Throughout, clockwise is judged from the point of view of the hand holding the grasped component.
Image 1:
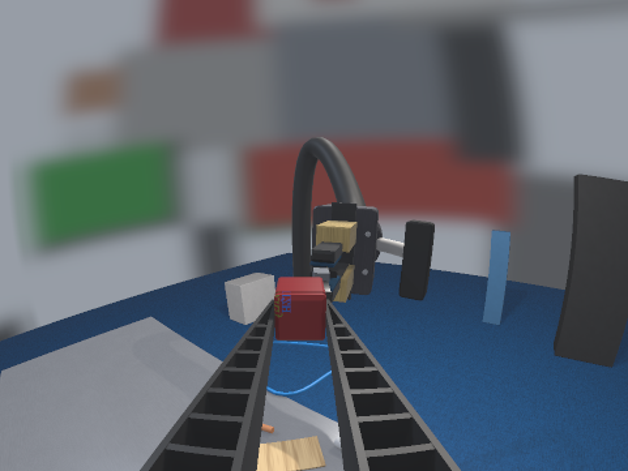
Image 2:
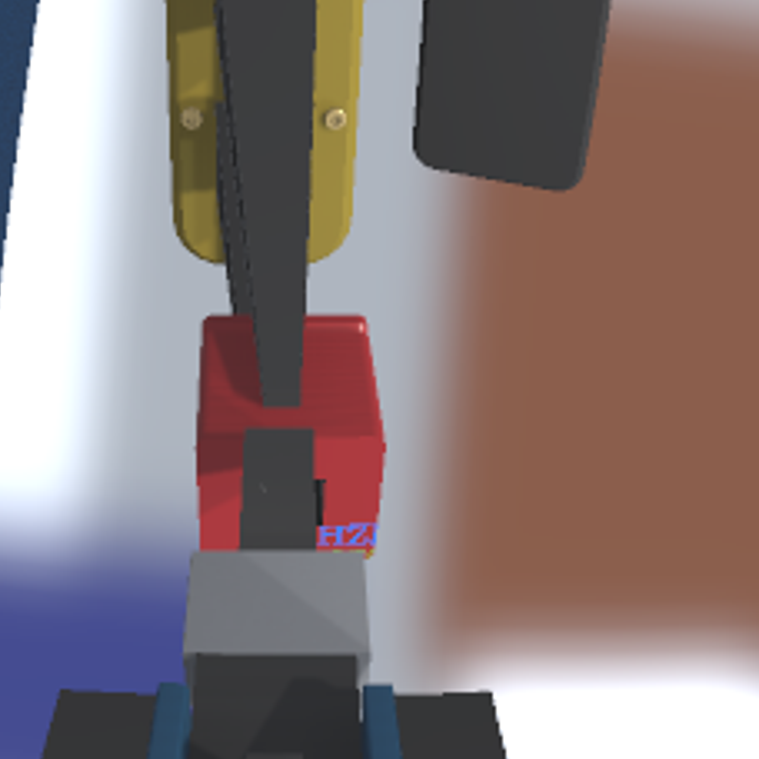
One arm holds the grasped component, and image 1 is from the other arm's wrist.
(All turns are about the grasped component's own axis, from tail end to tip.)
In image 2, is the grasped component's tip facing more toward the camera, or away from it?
away
